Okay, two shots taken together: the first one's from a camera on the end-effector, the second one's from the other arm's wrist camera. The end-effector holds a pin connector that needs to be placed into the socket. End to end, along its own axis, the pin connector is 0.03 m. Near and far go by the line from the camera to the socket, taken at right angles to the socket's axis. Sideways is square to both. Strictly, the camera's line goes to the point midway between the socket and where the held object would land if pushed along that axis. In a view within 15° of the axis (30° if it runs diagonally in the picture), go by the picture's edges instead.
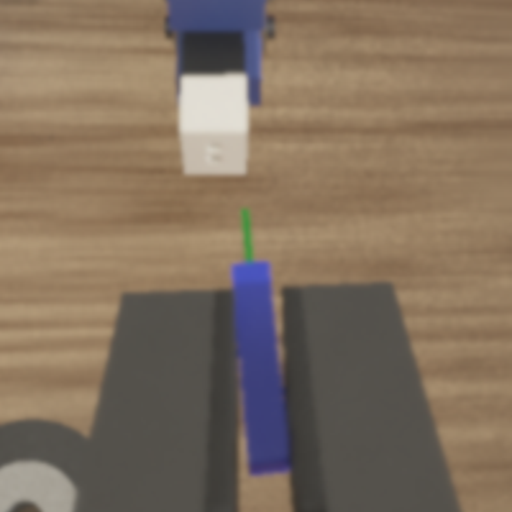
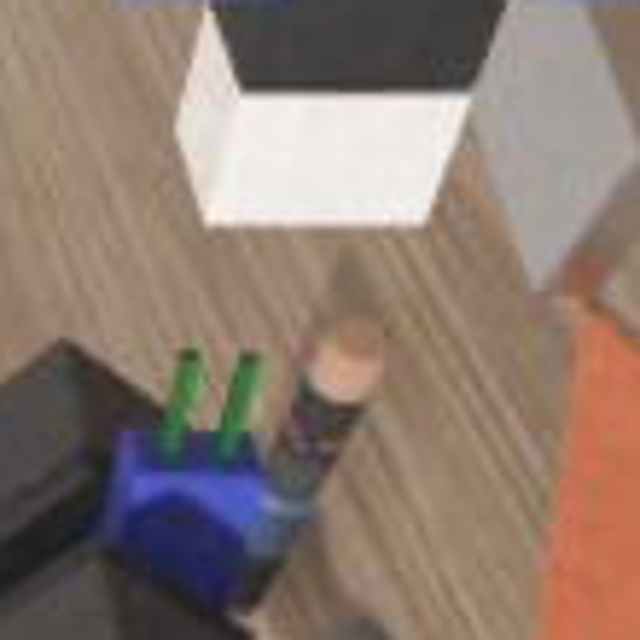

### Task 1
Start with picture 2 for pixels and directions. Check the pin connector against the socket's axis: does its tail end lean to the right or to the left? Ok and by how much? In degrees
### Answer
right, 1 degree
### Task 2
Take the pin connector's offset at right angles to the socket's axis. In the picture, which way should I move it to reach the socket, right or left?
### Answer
right
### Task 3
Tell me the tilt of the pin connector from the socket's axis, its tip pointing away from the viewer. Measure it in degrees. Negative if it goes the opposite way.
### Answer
4
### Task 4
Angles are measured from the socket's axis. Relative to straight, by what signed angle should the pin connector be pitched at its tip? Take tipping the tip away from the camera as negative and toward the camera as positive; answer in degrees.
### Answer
+4°
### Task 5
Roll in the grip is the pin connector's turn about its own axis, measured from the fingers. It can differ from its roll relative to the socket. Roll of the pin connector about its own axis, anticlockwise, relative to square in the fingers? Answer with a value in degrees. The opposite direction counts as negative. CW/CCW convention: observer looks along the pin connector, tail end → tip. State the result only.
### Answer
0
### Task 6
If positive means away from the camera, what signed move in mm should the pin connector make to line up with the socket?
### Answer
+4.7 mm
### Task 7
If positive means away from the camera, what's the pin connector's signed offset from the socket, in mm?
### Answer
-4.7 mm
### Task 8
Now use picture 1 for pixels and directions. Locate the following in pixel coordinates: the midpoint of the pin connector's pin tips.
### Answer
[245, 216]
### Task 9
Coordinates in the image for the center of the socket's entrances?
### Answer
[214, 153]
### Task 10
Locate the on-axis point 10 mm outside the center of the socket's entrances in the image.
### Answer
[214, 222]
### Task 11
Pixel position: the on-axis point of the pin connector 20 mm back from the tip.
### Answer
[260, 376]
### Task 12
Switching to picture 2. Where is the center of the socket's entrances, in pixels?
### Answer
[296, 174]
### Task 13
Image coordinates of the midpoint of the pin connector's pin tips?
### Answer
[220, 356]
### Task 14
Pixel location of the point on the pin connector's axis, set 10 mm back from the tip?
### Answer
[187, 479]
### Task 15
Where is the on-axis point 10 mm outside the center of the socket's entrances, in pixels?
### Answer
[255, 306]
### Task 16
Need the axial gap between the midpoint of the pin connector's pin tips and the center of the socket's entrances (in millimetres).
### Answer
10.4 mm
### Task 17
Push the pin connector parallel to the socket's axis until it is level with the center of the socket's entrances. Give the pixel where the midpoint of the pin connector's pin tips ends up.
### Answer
[262, 219]
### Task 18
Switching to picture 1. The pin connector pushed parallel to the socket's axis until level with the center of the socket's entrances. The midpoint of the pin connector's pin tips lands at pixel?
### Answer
[244, 143]
